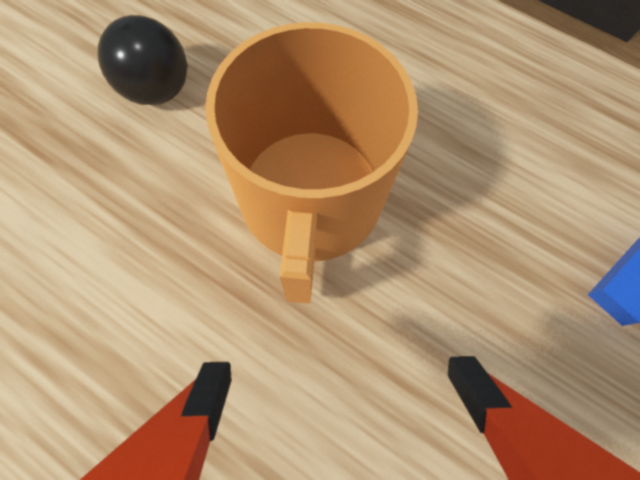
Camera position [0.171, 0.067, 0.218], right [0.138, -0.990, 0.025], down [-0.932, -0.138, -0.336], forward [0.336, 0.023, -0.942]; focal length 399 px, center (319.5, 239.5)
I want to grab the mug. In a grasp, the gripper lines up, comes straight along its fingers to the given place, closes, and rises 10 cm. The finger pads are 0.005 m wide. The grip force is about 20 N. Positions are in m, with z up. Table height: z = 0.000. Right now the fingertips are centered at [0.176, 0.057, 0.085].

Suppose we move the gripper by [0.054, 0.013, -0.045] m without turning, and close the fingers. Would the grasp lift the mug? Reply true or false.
true
